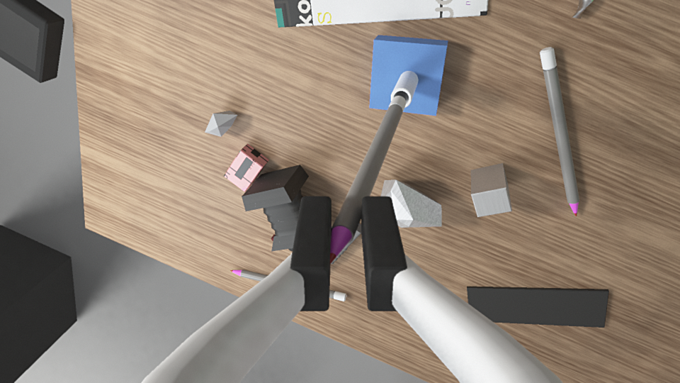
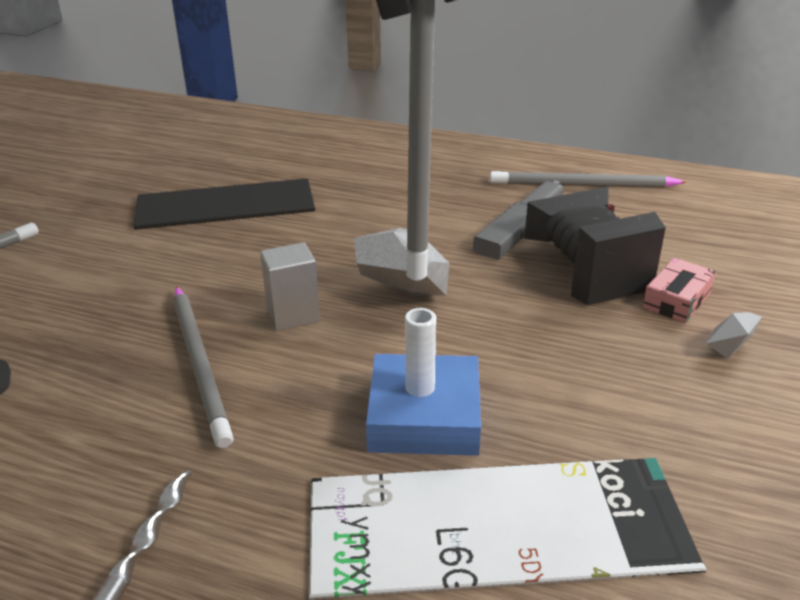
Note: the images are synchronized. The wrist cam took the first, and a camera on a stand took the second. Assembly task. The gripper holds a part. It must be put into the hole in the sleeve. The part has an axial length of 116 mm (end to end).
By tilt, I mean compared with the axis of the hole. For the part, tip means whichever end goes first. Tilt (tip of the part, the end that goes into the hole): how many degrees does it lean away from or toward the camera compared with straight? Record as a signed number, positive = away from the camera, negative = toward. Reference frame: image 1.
-3°
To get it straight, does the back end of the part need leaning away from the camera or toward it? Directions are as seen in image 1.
Toward the camera
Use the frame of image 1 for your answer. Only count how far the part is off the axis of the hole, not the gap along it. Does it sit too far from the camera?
No.
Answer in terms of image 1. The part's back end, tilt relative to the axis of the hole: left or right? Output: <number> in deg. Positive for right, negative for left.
0
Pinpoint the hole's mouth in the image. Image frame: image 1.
(401, 98)
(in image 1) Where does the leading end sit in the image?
(399, 102)
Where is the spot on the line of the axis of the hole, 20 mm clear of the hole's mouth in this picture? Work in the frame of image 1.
(395, 111)
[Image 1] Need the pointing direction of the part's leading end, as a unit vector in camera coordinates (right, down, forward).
[0.28, -0.54, 0.79]
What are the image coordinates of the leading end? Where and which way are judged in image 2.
(416, 276)
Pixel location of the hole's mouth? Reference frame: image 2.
(420, 316)
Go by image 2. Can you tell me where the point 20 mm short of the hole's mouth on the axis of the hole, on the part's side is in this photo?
(420, 270)
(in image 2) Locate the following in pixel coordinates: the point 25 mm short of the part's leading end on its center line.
(418, 212)
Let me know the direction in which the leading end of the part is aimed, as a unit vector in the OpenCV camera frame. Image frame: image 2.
[-0.01, 0.85, 0.53]
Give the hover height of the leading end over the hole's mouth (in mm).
20.9
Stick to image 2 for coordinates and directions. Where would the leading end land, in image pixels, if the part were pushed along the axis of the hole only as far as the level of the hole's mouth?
(416, 324)
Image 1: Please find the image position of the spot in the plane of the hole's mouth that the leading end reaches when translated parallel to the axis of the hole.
(404, 89)
